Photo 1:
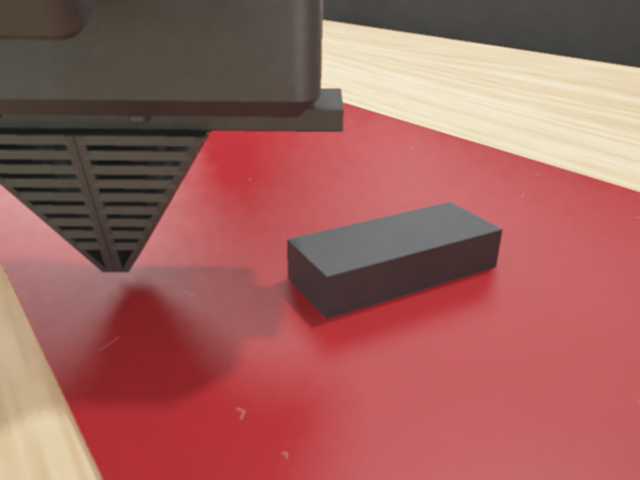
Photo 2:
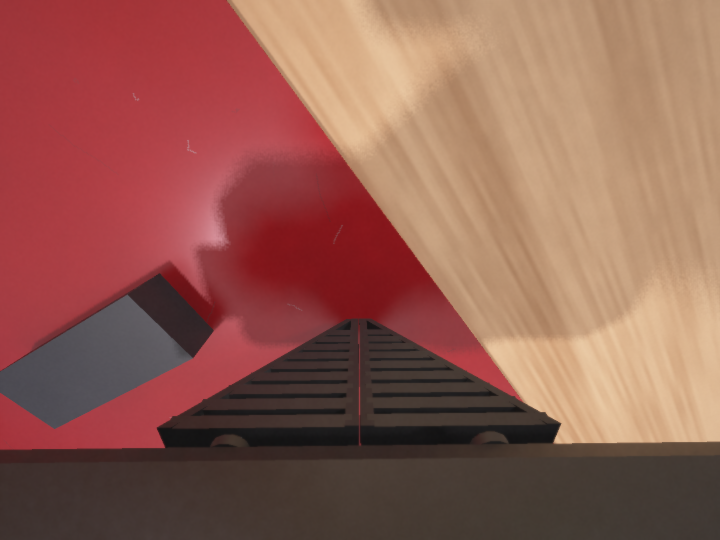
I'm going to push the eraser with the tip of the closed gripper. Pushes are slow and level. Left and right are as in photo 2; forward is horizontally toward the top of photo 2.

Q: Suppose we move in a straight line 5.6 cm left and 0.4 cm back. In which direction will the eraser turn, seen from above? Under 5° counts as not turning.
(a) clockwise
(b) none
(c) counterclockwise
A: b

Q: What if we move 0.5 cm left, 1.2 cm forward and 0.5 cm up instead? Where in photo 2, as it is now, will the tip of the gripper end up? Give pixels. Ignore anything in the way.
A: (341, 314)

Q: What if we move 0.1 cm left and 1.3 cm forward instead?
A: (356, 301)
